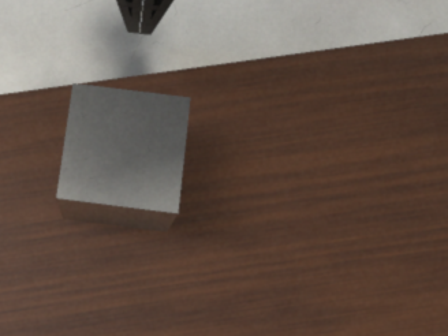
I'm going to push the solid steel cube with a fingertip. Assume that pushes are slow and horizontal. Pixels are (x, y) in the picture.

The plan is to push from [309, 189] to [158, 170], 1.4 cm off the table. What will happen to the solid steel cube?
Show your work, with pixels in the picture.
In the picture, it goes mostly left.
The center of mass is at [122, 162].
The push's line passes through the center of mass.
Pushing left, through the center of mass, slides it with almost no turn.
Answer: It slides along with almost no turn.
